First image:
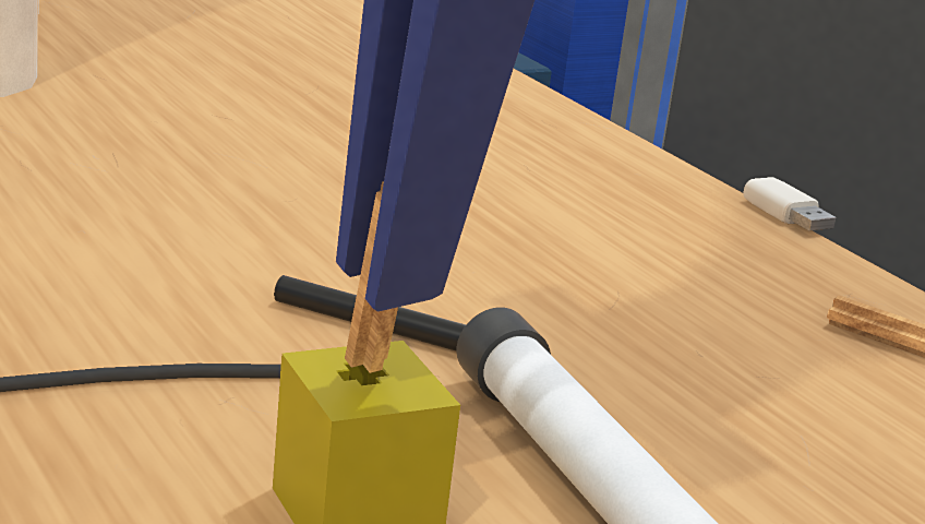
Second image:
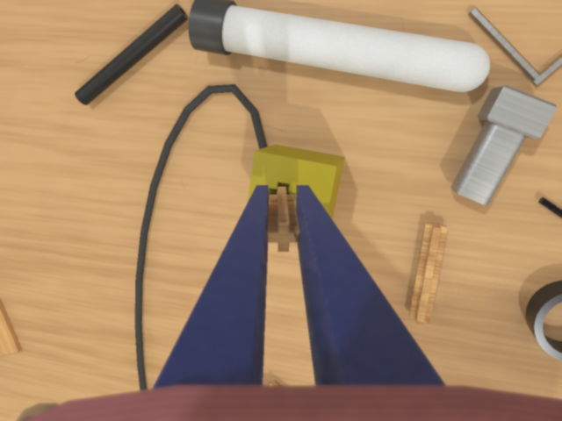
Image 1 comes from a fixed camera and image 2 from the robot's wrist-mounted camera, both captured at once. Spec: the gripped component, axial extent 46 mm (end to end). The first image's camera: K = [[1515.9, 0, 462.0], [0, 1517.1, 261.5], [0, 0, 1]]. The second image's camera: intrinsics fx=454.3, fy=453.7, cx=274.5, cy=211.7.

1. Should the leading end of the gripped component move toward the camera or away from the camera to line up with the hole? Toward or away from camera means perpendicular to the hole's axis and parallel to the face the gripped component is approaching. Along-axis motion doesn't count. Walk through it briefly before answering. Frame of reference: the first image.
The first image: tip at (365, 359), hole at (362, 373)
The second image: tip at (281, 198), hole at (281, 196)
Let g be the gap along the axis, d the offset away from the first image's camera, and s the offset to the right in the first image
s ≈ 0.4 mm
In the first image it looks 3.0 mm out along the axis: 0.89 g + 0.46 d = 3.0
In the second image it looks 0.6 mm across the axis (down is positive): -0.96 d - 0.27 s = 0.6
Solving: g = 3.8 mm, d = -0.7 mm
Answer: Away
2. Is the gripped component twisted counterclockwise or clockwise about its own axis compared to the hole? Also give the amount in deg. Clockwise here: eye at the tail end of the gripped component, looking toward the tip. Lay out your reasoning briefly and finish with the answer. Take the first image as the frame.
Across its tip, its midline runs from (347, 364) to (383, 355)
Matched to the hole, that would run from (346, 362) to (384, 357)
So it's rolled about 9° counterclockwise
Answer: Counterclockwise, 9°
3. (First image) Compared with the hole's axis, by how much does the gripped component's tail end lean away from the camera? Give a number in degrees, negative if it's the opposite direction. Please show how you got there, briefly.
If it were straight, the gripped component would be seen about 63° from end-on
It's seen about 50° from end-on
Its tail end leans 63 - 50 = 13° toward the camera, so its tip points away from the camera
Answer: -13
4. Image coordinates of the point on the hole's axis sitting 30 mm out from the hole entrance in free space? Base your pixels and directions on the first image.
(374, 250)
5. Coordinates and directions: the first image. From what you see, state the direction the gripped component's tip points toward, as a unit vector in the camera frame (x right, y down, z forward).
[-0.19, 0.79, 0.58]
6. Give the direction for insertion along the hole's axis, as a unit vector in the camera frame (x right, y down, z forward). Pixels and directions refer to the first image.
[-0.11, 0.92, 0.39]
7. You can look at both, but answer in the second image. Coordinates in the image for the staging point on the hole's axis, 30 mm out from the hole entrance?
(261, 212)
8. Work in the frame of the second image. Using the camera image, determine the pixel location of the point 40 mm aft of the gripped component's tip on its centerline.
(283, 231)
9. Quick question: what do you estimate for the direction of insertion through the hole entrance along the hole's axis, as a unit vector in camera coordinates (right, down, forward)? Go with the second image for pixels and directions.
[0.23, -0.21, 0.95]
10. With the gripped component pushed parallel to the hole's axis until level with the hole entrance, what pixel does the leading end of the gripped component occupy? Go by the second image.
(283, 196)
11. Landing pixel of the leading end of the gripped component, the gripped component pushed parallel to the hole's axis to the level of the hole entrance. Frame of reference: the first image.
(364, 374)
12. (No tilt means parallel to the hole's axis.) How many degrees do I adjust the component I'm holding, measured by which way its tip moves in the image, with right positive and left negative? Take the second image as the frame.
13°
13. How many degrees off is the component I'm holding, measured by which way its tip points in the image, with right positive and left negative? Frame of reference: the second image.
-13°
